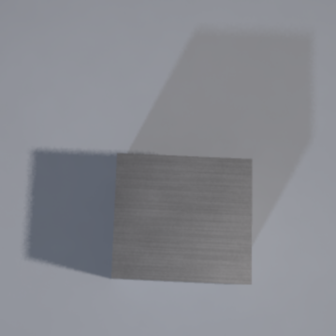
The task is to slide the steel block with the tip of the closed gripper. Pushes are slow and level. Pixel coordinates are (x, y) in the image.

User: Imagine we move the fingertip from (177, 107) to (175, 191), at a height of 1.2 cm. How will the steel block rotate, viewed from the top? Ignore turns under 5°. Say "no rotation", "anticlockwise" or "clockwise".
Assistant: no rotation
